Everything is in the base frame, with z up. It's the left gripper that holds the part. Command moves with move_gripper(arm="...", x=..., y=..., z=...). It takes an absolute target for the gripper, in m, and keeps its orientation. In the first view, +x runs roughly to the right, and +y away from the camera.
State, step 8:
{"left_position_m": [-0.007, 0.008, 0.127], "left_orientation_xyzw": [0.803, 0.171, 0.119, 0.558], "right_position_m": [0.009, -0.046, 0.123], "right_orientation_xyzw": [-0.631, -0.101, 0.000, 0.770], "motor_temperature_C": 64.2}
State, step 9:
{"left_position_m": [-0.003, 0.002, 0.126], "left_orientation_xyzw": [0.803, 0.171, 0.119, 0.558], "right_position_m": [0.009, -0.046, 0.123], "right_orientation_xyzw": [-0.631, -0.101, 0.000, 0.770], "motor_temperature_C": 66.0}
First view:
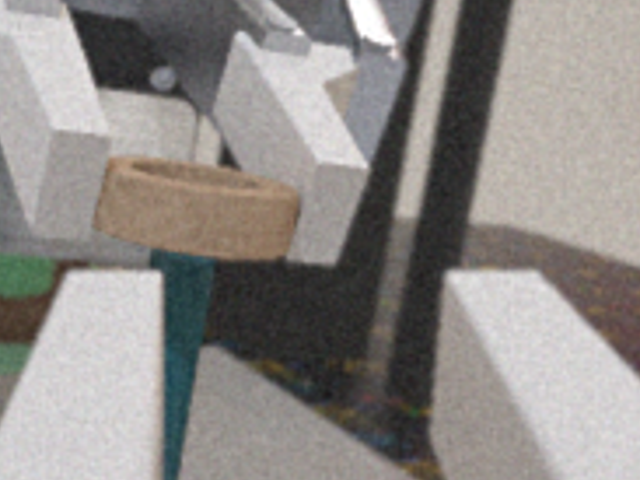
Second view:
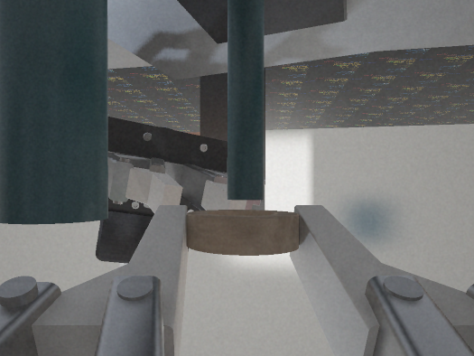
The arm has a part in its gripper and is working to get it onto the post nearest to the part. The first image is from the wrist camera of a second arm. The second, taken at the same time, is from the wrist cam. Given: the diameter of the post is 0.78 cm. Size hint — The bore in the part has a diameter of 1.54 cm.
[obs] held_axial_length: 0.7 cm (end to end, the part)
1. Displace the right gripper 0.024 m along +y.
move_gripper(arm="right", x=0.009, y=-0.022, z=0.123)
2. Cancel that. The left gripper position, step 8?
[-0.007, 0.008, 0.127]
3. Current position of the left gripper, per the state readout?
[-0.003, 0.002, 0.126]
